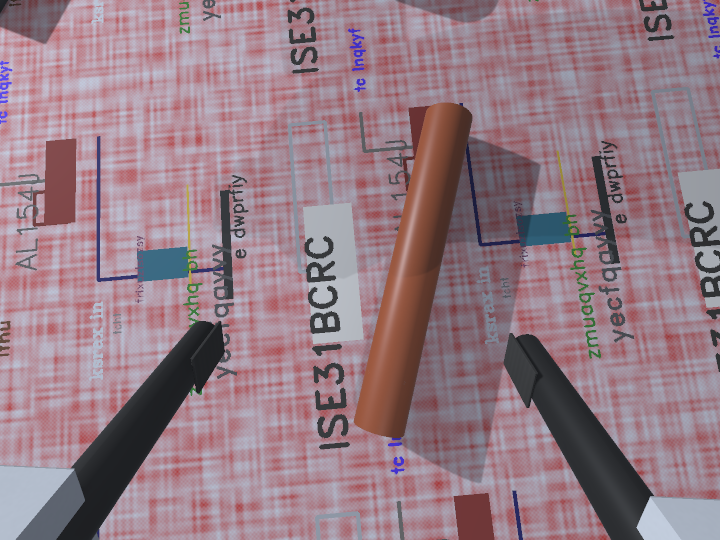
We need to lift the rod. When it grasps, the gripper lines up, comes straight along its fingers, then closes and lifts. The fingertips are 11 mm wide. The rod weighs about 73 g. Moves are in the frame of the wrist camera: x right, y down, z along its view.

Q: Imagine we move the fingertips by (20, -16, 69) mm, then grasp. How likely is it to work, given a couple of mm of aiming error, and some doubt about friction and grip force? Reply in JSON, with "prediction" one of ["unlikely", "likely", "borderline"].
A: {"prediction": "borderline"}

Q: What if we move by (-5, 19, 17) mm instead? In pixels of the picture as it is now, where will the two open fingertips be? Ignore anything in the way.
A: (226, 382) and (472, 392)

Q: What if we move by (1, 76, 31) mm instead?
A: (254, 517) and (477, 529)

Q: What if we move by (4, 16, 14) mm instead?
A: (251, 376) and (503, 387)

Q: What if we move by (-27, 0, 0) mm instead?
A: (134, 336) and (416, 348)

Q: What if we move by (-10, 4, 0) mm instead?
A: (190, 348) and (472, 360)

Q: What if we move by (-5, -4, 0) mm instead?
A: (207, 322) and (490, 333)

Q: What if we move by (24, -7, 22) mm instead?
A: (312, 306) and (549, 315)

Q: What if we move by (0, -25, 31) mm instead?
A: (252, 257) and (474, 266)
